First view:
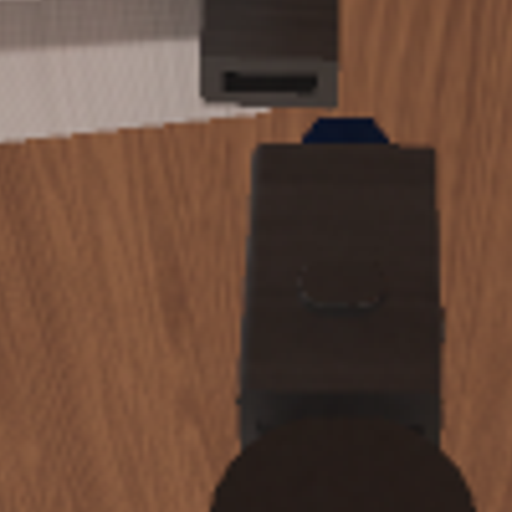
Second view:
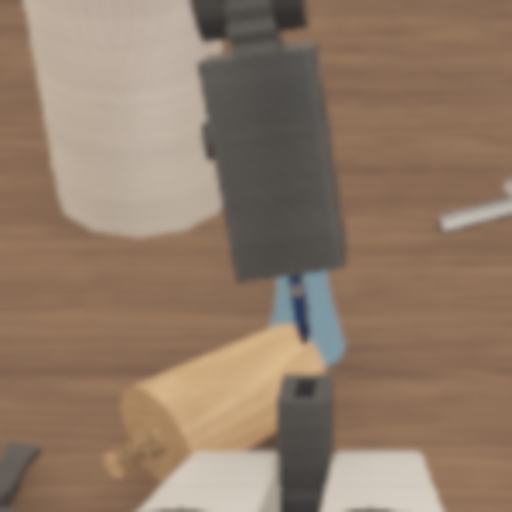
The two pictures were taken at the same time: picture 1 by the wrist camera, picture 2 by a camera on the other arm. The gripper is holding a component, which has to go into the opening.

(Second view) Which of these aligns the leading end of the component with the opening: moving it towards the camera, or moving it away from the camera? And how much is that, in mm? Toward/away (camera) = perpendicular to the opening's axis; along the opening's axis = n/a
towards, 6 mm
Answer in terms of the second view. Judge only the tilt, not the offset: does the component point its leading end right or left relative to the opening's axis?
right
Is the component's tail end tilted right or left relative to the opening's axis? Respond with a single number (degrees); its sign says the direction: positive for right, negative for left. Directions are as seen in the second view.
-7
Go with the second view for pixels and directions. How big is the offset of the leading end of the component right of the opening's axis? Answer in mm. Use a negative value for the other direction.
0
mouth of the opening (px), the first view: (269, 83)
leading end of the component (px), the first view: (345, 122)
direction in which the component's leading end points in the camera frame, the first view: [0.03, -0.81, 0.58]
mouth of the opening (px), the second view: (305, 387)
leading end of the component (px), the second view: (305, 339)
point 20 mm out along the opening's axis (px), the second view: (300, 196)
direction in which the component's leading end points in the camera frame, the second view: [0.13, 0.91, 0.38]
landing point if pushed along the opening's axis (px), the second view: (306, 372)
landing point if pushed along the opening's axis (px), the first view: (346, 83)
